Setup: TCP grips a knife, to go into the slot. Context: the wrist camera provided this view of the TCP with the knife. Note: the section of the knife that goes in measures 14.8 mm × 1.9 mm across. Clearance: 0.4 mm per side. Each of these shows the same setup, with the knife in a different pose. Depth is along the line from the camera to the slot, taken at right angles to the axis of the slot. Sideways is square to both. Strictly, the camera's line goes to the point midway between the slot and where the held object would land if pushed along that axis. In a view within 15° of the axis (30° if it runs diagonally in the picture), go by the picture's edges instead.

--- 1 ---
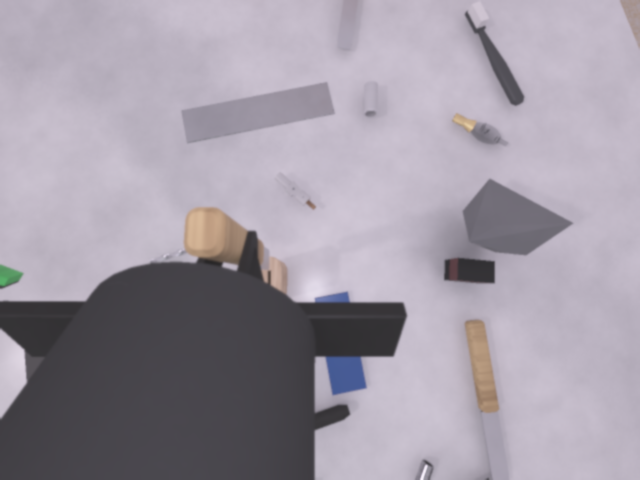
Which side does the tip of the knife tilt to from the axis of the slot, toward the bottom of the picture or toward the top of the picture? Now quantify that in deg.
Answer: 0.0°
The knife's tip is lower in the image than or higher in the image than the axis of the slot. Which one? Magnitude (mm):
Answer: 14.9 mm higher

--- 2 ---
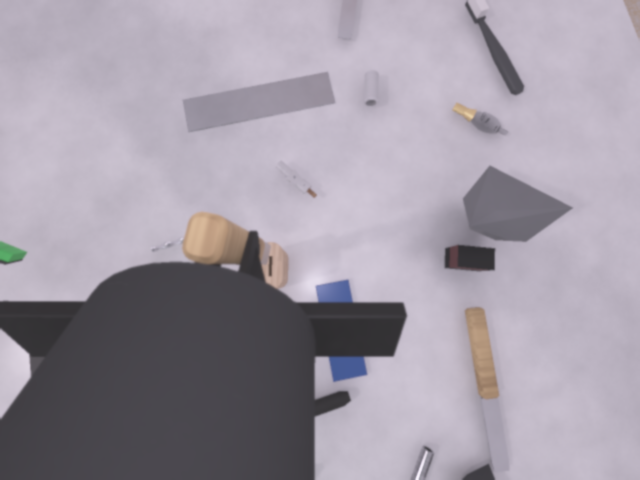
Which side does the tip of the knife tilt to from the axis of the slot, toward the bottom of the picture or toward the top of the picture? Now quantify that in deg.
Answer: 2.6° up
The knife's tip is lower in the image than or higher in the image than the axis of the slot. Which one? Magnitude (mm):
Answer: 7.9 mm higher

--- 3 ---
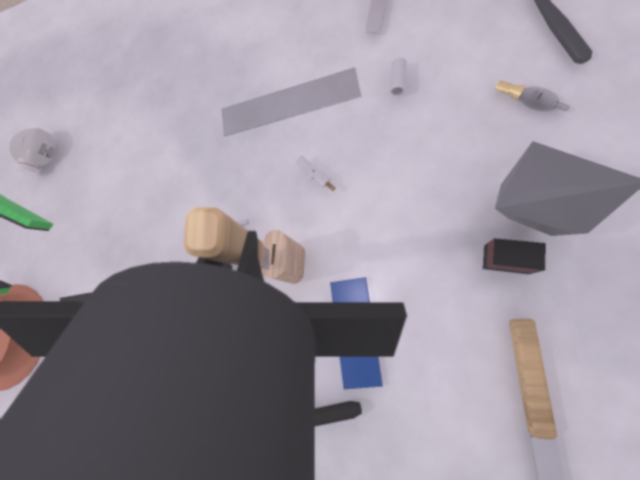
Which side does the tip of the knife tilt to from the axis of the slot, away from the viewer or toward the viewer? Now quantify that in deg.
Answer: 15.2° away
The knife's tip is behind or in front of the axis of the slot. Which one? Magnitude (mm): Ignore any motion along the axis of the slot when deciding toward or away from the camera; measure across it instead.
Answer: 0.3 mm behind

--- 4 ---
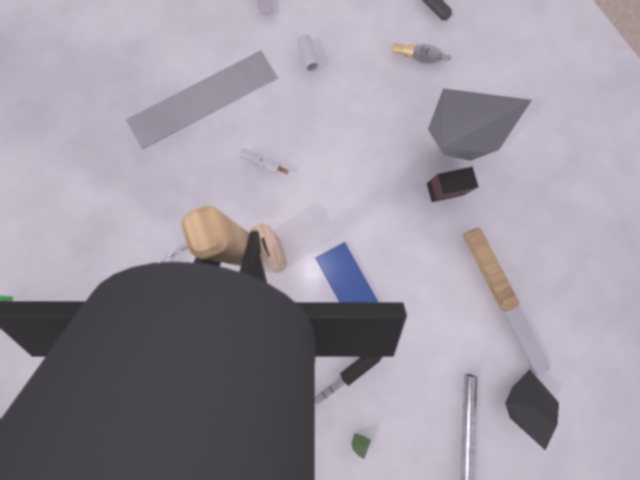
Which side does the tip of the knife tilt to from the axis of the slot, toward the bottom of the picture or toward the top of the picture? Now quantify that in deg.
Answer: 0.0°
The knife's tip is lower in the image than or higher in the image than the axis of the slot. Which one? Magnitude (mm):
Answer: 10.1 mm lower
